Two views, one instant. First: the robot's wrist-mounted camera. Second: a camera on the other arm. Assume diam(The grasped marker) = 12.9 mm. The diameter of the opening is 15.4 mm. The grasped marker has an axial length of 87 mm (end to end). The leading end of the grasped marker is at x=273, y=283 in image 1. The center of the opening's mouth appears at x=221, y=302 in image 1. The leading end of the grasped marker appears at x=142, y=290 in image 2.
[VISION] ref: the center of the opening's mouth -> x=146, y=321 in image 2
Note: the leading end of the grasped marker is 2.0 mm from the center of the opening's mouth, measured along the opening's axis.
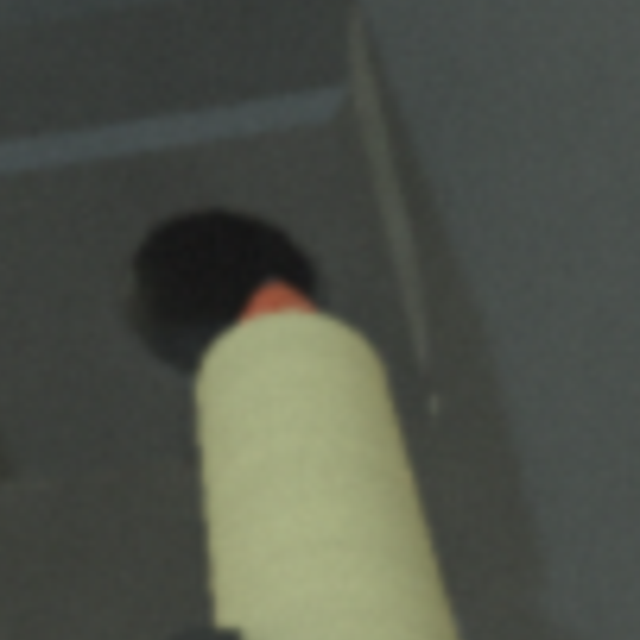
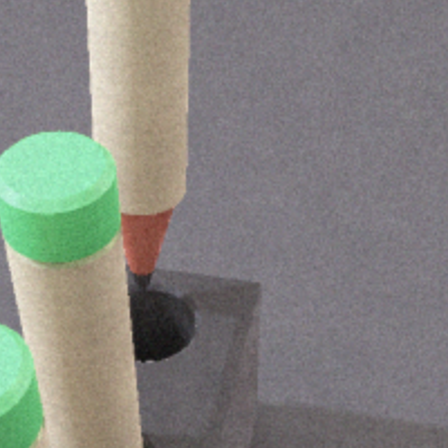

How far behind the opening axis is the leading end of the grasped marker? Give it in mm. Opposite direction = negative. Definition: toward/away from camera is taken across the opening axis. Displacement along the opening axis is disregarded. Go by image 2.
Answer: 4.9

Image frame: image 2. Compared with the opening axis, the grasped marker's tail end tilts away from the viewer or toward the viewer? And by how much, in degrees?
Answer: 4° away

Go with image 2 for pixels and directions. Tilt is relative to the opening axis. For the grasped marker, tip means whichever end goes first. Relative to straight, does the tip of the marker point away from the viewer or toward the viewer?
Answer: toward

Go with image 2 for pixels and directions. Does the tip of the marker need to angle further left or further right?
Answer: Further right
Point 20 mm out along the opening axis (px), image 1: x=209, y=414
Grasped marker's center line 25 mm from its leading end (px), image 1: x=298, y=430
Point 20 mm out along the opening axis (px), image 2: x=139, y=223
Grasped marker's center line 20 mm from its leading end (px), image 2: x=140, y=183
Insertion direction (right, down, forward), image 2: [0.03, 0.62, 0.78]
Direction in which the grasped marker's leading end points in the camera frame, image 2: [-0.01, 0.68, 0.74]
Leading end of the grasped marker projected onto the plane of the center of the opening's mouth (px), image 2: x=143, y=299
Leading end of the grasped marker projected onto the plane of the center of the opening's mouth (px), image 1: x=274, y=273
